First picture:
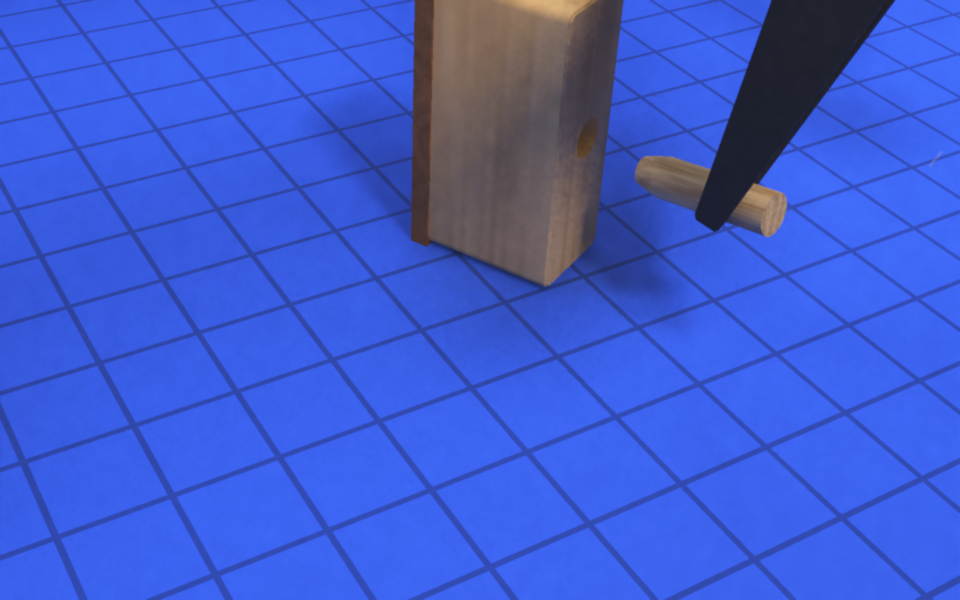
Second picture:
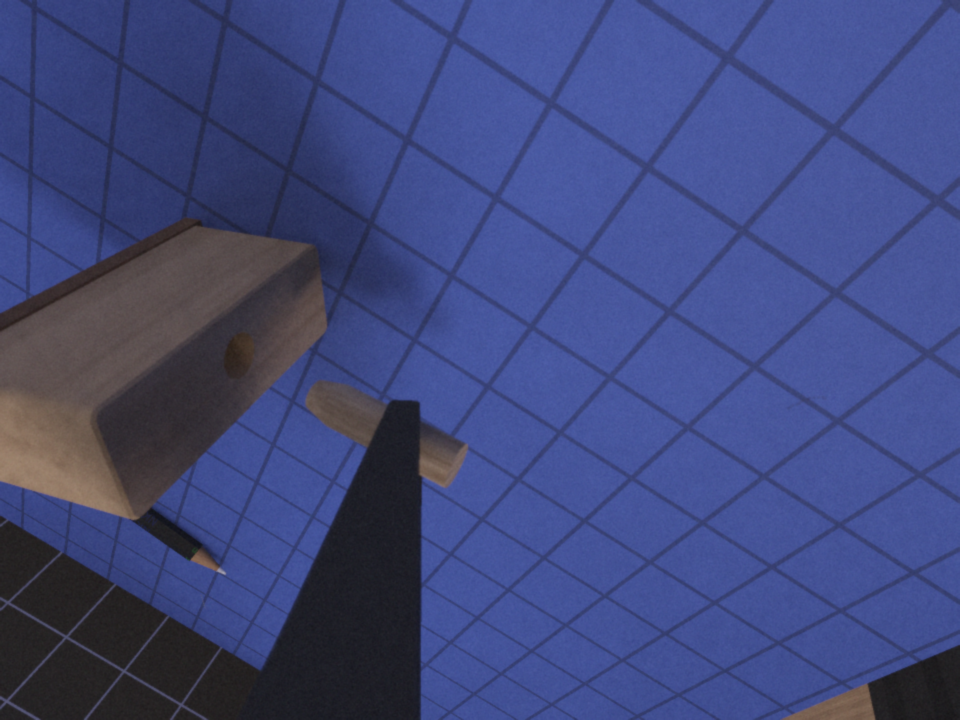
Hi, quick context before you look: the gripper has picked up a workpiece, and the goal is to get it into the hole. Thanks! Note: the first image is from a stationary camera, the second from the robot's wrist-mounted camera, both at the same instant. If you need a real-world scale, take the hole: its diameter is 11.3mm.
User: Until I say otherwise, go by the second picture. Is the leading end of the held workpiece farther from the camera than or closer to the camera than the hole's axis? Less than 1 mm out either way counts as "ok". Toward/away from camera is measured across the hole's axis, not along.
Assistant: farther
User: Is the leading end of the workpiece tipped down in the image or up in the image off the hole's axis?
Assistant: up
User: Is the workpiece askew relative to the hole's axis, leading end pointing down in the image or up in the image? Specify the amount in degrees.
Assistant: 13 deg up
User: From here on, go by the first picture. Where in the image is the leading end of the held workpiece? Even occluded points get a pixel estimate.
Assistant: (643, 170)
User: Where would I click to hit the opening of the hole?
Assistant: (587, 138)
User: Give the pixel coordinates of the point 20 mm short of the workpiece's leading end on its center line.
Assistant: (711, 193)
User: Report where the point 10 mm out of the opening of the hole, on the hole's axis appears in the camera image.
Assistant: (622, 150)
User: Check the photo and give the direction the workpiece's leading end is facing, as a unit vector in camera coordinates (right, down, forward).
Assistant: [-0.72, -0.33, 0.60]
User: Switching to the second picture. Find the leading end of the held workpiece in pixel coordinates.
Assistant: (315, 393)
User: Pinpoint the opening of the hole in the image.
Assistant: (239, 355)
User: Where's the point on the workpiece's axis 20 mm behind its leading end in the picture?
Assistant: (389, 431)
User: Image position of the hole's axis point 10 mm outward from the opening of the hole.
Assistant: (277, 363)
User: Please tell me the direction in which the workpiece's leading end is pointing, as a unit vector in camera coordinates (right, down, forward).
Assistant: [-0.89, -0.41, 0.22]
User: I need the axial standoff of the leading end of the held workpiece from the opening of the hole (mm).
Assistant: 19.0
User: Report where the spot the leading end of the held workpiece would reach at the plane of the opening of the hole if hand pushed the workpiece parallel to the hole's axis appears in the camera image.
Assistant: (243, 378)
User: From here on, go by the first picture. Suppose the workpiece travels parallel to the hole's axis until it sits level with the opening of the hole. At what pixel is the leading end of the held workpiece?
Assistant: (576, 146)
